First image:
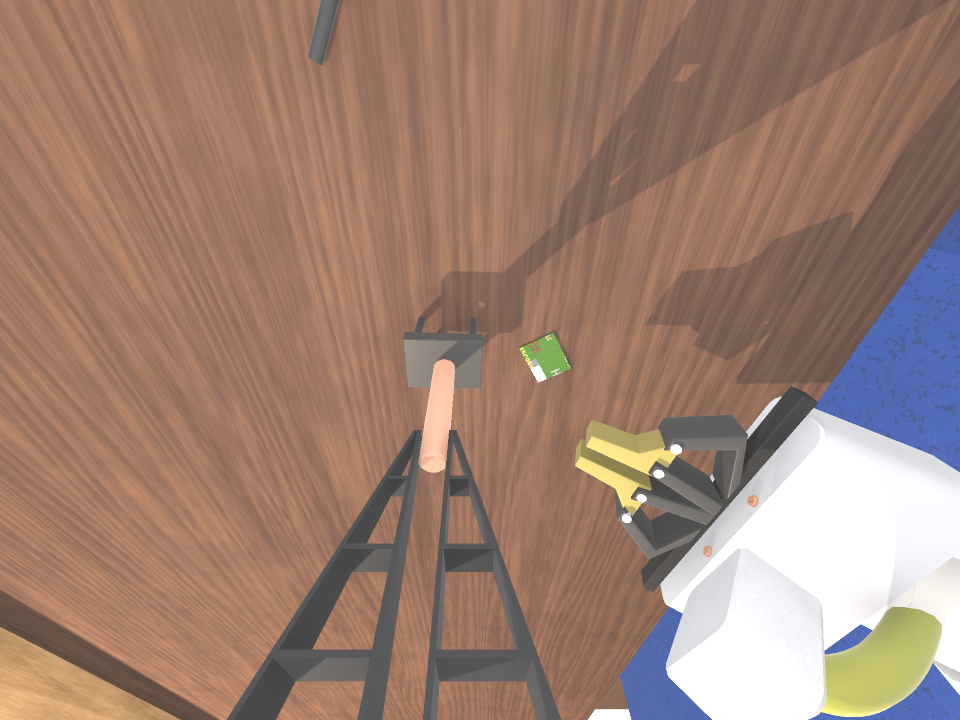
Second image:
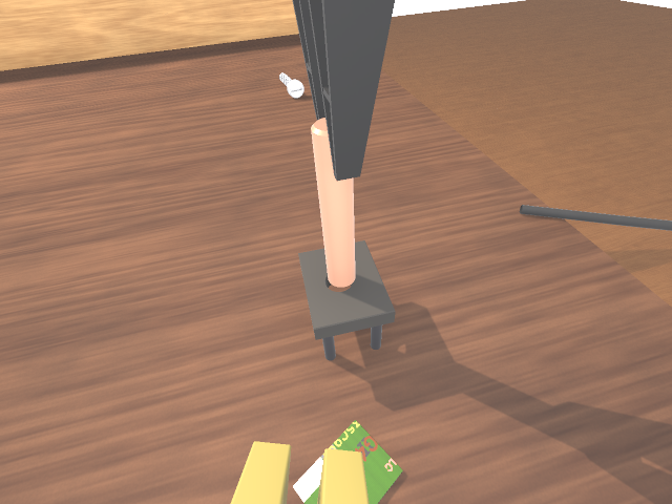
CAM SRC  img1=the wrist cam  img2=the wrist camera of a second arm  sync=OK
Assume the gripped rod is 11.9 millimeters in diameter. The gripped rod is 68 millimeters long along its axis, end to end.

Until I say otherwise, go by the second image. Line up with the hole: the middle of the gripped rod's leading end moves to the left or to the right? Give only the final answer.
Left
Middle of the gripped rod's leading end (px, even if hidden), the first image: x=444, y=367
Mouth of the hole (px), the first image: x=444, y=367
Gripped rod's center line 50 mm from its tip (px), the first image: x=436, y=432
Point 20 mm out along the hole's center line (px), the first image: x=442, y=389
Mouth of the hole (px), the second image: x=339, y=280
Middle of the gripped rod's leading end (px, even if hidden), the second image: x=341, y=278
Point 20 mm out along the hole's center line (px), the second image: x=336, y=247
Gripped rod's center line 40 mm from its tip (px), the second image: x=336, y=202
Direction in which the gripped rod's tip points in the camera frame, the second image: [0.06, 0.71, 0.70]
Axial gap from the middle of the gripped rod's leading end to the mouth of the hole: 1.4 mm
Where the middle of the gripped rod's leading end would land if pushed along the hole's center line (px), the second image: x=341, y=280
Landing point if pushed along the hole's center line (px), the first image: x=444, y=365

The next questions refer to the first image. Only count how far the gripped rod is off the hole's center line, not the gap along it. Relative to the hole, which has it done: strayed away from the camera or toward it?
toward

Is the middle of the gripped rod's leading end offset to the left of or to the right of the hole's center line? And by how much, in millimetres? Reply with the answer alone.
Left, 0.2 mm
